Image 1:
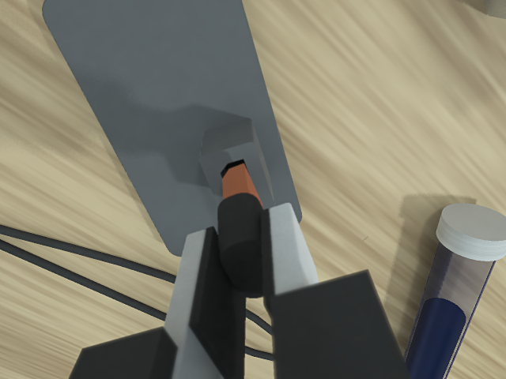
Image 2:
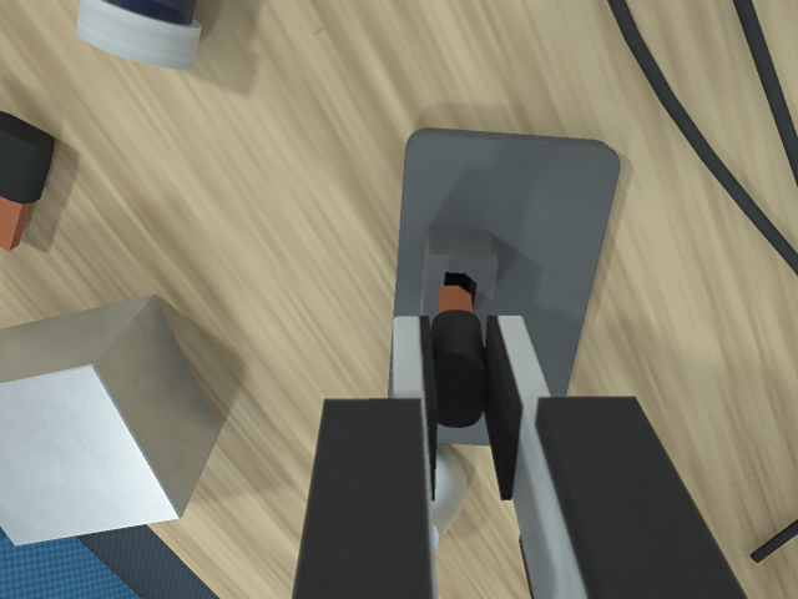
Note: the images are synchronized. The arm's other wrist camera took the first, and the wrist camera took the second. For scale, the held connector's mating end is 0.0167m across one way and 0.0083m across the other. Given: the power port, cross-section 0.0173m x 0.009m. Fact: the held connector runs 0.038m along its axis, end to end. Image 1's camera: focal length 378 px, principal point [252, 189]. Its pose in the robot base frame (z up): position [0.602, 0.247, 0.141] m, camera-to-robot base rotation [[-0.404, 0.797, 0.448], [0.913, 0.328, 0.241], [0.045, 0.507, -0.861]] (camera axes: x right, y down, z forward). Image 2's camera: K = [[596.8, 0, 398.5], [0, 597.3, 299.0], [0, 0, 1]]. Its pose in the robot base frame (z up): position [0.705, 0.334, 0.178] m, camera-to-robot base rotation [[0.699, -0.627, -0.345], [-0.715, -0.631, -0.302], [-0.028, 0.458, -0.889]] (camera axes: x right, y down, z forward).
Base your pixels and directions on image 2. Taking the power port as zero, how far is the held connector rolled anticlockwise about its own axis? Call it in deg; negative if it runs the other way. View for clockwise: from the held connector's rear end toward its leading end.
+4
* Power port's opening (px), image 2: [458, 301]
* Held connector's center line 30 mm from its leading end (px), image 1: [249, 249]

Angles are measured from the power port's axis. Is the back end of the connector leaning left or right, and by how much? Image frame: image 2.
Left, 2°
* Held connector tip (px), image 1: [241, 188]
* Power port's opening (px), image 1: [238, 184]

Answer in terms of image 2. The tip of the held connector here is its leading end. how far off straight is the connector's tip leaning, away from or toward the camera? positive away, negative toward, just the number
+3°

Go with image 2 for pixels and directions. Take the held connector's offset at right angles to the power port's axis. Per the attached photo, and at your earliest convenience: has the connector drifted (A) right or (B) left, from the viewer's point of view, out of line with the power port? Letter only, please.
B

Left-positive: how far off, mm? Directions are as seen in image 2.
1 mm
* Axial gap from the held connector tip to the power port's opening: 0.5 cm

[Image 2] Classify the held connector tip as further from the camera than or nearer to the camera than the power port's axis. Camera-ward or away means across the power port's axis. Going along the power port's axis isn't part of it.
Further

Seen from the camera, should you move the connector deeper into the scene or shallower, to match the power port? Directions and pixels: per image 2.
Shallower
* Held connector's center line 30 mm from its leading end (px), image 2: [456, 372]
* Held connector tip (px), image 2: [454, 313]
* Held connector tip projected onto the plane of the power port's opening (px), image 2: [453, 304]
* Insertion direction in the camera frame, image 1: [-0.04, -0.51, 0.86]
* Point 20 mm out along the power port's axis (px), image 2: [462, 338]
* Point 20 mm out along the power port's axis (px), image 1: [239, 218]
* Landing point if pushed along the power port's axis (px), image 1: [240, 180]
